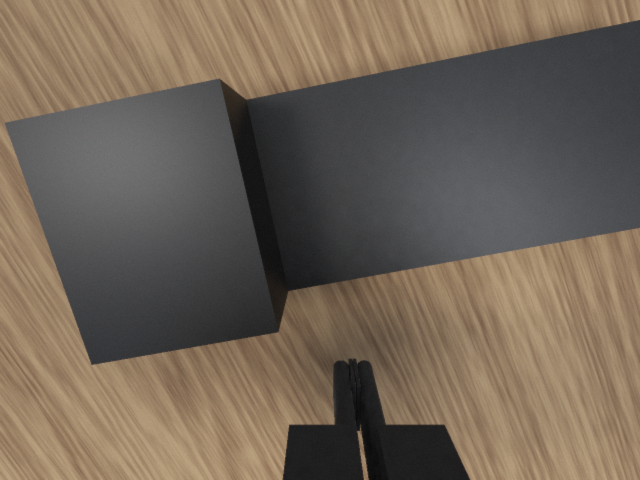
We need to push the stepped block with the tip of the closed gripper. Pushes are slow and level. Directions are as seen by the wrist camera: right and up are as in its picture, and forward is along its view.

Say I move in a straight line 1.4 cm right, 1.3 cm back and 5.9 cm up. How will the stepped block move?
It slides, and turns counterclockwise by about 25° (seen from above).
